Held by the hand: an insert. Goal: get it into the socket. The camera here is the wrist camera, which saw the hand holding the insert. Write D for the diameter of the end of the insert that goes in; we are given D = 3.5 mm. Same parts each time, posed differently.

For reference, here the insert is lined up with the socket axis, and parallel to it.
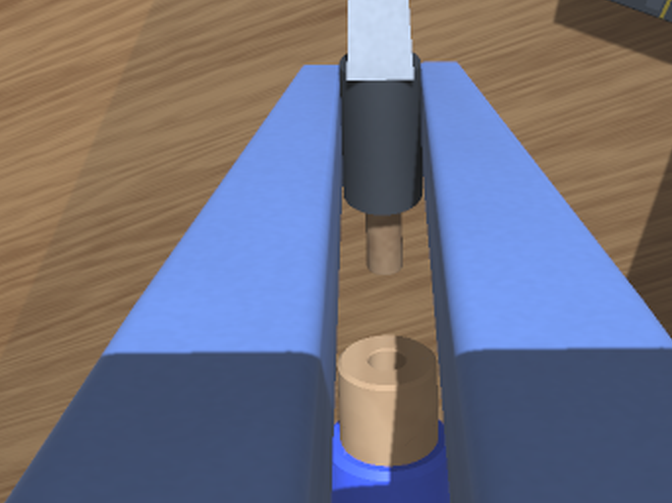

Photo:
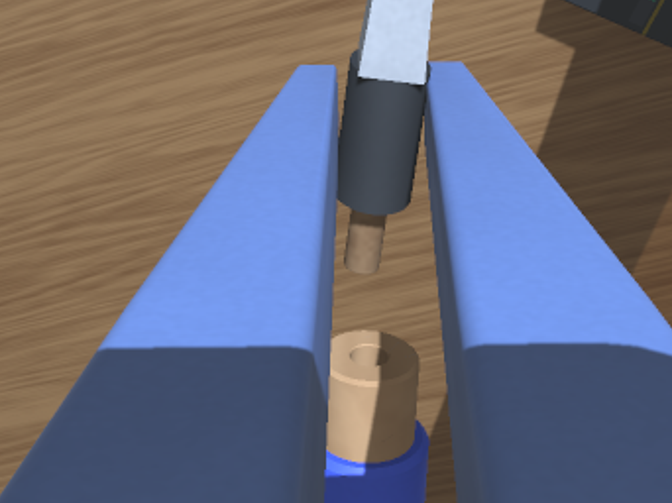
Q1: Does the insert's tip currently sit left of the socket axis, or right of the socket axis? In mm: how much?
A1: Left, 1.3 mm

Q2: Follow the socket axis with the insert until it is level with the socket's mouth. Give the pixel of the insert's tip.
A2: (357, 347)

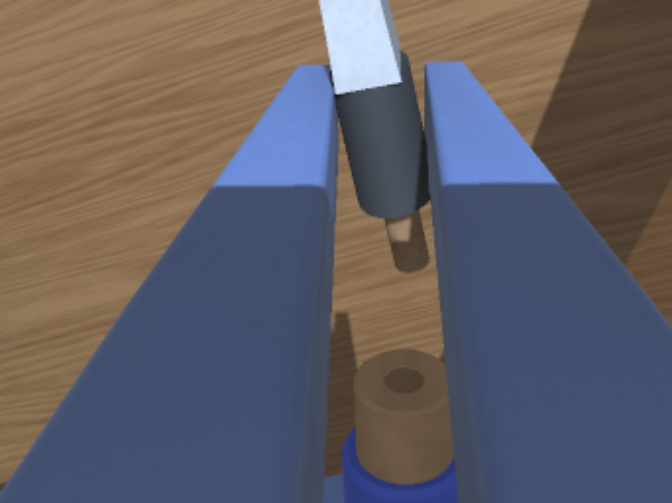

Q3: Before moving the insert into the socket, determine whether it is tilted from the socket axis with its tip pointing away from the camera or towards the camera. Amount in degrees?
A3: Towards, 5°

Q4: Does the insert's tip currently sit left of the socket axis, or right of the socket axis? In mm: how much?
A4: Right, 1.0 mm

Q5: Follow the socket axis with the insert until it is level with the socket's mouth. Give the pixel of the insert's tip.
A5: (413, 352)

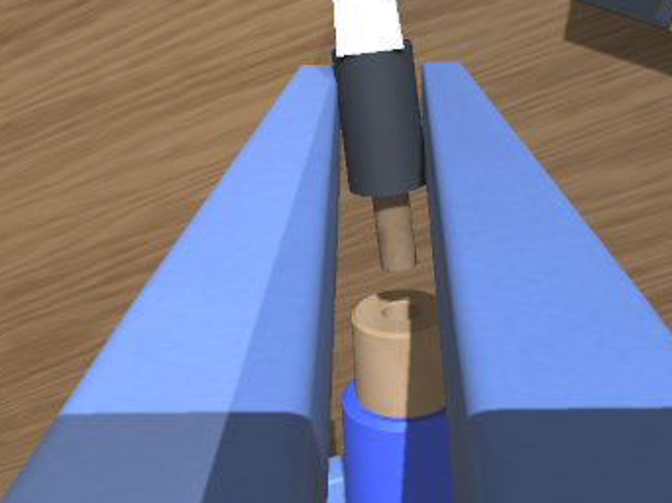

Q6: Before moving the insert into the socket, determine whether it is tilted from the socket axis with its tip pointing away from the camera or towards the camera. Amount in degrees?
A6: Towards, 10°

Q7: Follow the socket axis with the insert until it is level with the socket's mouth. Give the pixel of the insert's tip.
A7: (402, 329)

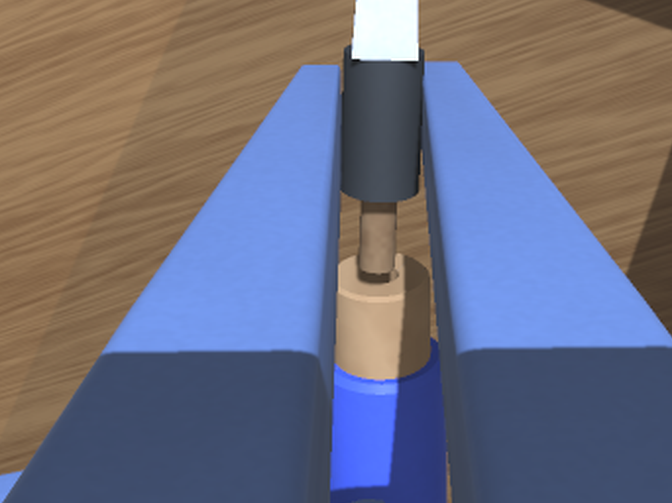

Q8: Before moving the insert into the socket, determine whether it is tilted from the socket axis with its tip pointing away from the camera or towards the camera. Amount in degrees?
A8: Towards, 9°

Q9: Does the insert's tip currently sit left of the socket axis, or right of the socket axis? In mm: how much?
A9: Left, 0.2 mm

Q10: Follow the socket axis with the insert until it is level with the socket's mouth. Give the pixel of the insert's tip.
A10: (377, 293)
